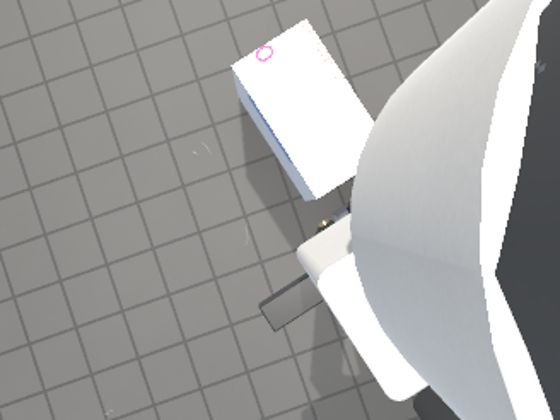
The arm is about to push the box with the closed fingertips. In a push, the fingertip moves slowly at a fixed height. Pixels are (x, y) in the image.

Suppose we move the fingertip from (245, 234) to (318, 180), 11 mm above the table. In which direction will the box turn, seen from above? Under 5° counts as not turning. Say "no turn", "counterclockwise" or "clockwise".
counterclockwise
